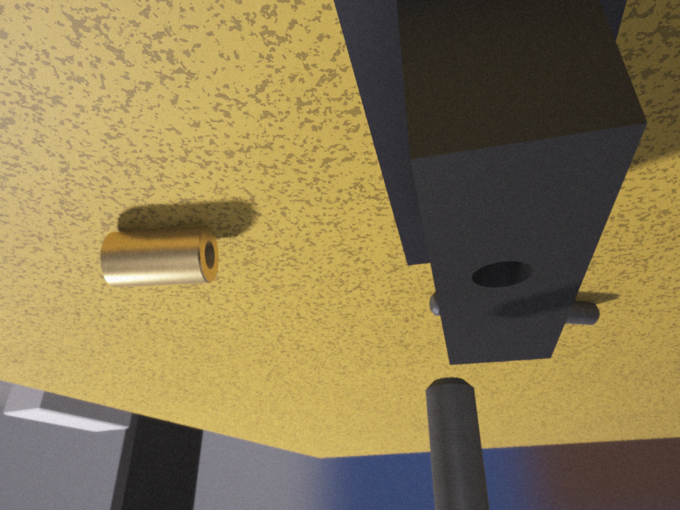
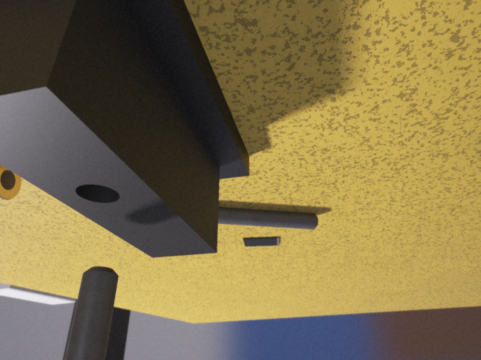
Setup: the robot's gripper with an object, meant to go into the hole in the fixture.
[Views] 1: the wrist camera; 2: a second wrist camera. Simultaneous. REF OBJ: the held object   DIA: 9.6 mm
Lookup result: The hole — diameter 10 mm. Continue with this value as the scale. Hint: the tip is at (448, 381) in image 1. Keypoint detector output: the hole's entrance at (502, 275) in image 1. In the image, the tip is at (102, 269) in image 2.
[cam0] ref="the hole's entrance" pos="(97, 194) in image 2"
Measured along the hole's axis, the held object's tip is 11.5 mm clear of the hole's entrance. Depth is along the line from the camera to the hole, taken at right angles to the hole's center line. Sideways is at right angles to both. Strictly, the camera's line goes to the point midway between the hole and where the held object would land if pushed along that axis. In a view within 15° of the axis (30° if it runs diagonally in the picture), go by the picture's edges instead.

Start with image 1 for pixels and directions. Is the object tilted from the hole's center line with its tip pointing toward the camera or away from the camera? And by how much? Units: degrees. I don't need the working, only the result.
0.0 deg
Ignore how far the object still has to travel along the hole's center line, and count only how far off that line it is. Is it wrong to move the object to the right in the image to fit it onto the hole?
No
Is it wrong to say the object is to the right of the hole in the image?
Yes
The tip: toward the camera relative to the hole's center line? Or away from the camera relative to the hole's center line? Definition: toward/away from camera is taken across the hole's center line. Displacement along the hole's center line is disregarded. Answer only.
away
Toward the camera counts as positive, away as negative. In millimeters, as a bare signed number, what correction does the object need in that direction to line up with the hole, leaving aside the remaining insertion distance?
22.7
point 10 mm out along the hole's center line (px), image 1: (511, 331)
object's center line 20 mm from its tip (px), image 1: (460, 490)
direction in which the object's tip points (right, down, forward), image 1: [0.00, -0.88, 0.48]
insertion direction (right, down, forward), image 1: [0.00, -0.88, 0.48]
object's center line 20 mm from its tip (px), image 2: (87, 346)
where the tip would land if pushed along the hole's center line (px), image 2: (109, 231)
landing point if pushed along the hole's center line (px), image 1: (443, 327)
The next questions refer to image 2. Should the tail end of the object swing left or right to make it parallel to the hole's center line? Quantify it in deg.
0.0 deg
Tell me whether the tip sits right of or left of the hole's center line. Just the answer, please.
right
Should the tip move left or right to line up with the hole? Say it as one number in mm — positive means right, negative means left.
-4.6
